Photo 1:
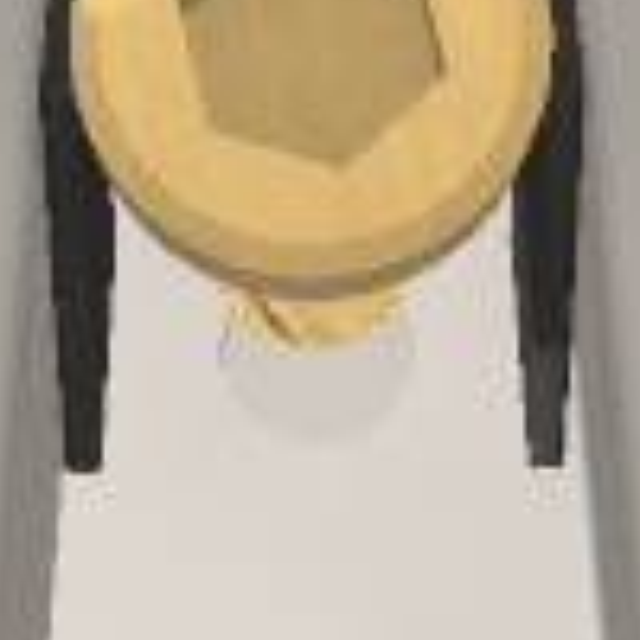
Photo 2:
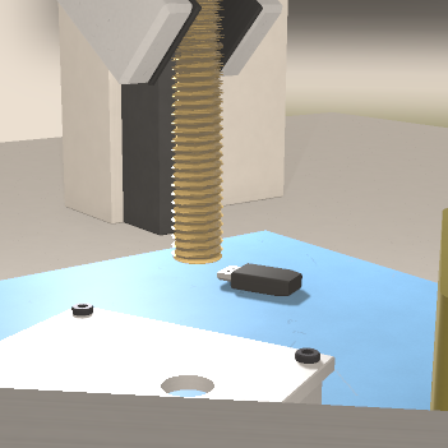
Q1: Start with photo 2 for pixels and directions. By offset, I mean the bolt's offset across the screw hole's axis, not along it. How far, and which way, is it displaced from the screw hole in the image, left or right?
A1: 2 mm right
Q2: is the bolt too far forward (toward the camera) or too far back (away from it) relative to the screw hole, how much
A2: too far forward, 2 mm
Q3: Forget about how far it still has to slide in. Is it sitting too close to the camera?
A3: Yes
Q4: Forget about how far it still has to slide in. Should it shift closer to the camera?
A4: No
